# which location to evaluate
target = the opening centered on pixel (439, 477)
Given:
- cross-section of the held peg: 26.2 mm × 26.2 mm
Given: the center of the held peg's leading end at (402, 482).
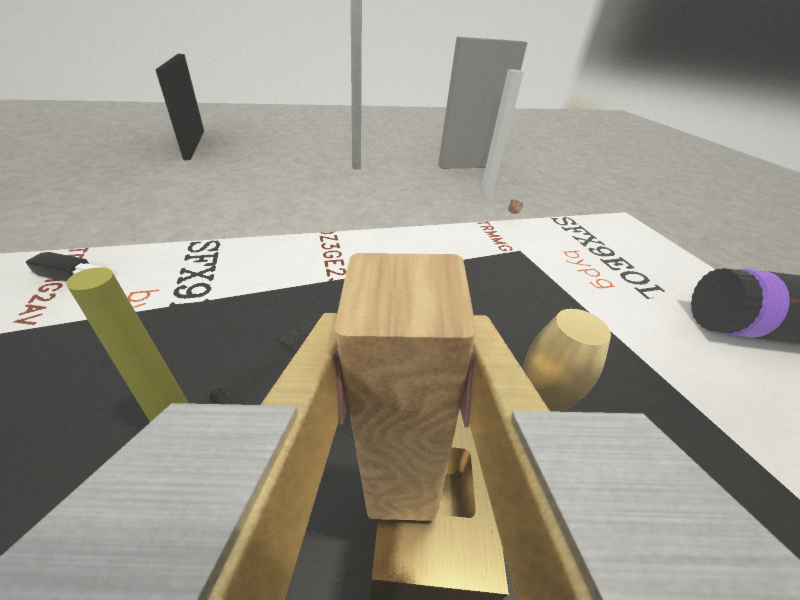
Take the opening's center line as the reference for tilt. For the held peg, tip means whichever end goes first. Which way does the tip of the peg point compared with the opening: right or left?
Right
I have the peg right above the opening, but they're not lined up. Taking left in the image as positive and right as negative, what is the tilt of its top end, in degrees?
3°
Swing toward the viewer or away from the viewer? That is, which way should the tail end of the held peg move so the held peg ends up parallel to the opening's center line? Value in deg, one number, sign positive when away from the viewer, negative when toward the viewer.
3
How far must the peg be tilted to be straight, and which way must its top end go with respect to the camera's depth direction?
3 degrees, top end away from the camera
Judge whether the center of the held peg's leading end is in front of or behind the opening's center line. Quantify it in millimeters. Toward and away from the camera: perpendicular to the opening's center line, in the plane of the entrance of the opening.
9 mm in front
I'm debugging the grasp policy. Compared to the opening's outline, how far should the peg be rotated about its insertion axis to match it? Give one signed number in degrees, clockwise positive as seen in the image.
3°
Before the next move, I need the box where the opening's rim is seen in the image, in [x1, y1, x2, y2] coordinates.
[404, 442, 476, 518]
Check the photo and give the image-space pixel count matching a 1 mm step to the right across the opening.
2.5
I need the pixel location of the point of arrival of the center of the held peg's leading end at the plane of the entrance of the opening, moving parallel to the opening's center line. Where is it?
(401, 487)
